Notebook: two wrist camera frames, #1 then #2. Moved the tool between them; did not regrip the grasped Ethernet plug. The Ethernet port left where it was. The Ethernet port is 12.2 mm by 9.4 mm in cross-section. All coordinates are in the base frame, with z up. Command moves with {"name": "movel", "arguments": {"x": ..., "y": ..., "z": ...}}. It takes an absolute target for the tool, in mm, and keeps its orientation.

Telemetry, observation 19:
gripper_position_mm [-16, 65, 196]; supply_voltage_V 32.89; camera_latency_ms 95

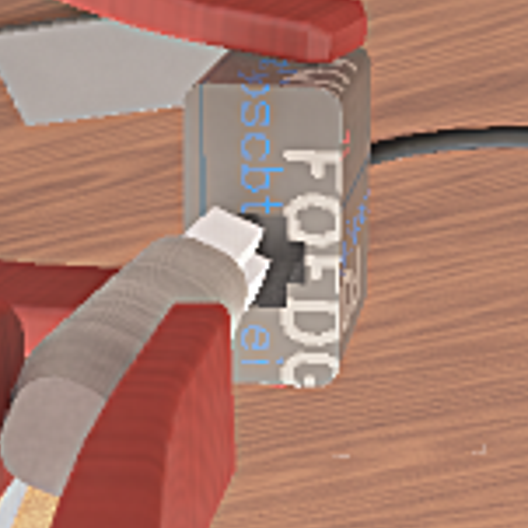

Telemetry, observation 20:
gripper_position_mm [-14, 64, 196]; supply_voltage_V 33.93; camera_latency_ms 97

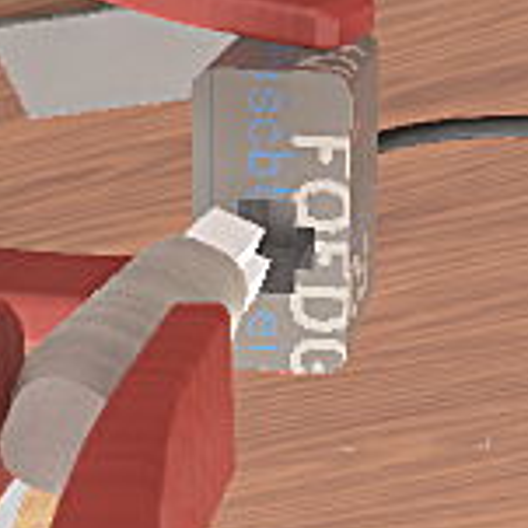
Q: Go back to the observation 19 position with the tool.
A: {"name": "movel", "arguments": {"x": -16, "y": 65, "z": 196}}
